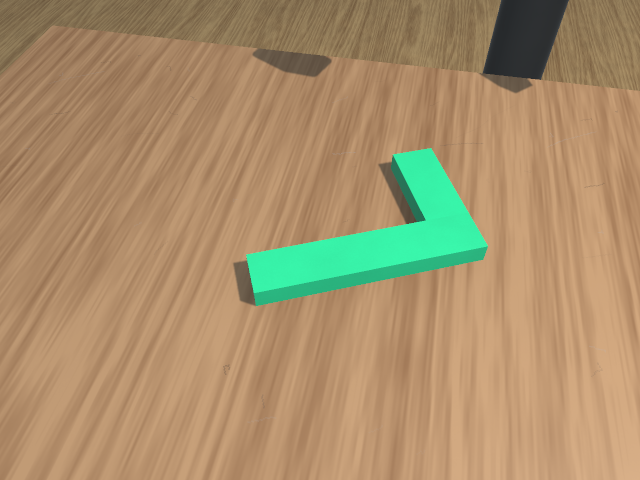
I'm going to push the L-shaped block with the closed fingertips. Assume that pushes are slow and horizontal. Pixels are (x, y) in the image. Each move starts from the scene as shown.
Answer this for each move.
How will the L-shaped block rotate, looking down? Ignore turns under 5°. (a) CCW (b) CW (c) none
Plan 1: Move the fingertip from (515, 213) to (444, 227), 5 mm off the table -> c
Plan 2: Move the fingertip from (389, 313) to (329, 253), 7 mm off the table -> b
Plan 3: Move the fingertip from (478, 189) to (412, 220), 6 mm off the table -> c
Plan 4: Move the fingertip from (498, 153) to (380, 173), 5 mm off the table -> a
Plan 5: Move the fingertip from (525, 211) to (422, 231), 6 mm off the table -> c
